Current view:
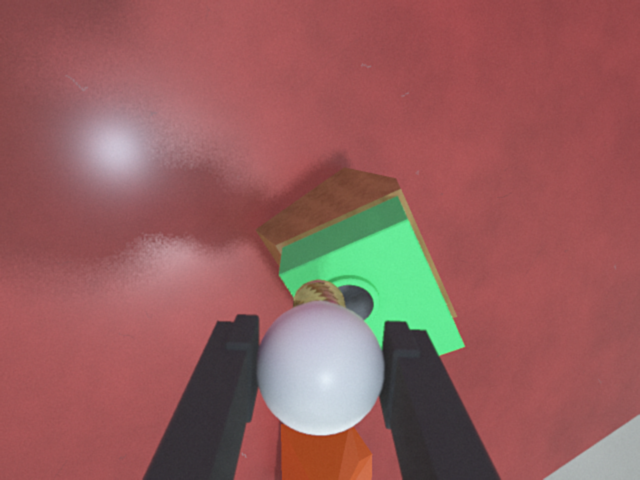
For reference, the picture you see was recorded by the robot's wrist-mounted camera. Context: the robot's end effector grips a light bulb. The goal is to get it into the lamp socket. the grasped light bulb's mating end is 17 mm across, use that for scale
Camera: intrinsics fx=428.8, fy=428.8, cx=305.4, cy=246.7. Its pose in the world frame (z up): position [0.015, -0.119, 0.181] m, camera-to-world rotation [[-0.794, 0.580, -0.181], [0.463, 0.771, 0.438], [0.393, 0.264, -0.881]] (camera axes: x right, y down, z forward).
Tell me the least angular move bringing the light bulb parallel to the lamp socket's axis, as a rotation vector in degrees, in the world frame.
[-10, 5, 5]
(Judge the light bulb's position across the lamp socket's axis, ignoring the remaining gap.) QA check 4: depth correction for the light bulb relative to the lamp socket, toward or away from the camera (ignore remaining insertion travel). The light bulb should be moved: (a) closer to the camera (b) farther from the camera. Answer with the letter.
b
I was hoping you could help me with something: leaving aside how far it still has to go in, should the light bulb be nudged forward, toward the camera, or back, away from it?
back
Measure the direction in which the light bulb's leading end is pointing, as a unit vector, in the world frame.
[-0.37, 0.19, -0.91]
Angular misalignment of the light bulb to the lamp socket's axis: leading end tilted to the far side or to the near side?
far side
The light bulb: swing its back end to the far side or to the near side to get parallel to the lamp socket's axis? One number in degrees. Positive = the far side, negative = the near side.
12
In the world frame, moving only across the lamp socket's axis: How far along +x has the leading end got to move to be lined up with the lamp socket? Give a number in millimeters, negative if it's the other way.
-4
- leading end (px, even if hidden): (318, 302)
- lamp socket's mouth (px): (348, 305)
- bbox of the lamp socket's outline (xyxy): [322, 284, 374, 325]
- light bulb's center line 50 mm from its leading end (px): (320, 402)
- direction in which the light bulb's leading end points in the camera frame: [0.02, -0.30, 0.95]
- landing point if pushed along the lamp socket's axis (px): (318, 280)
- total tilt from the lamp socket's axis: 12°
